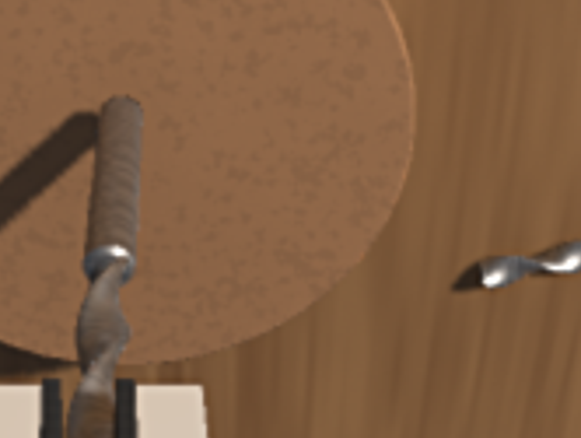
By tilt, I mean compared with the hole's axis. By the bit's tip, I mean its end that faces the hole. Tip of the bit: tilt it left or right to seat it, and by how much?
Left by 3°

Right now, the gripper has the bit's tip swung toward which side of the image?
Right

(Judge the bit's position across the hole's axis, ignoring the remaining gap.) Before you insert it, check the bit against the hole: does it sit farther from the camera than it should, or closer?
Closer

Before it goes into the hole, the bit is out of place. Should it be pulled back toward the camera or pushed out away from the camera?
Pushed out

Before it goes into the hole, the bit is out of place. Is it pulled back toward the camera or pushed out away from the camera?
Pulled back

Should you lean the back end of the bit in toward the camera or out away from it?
toward

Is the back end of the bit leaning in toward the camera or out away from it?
away
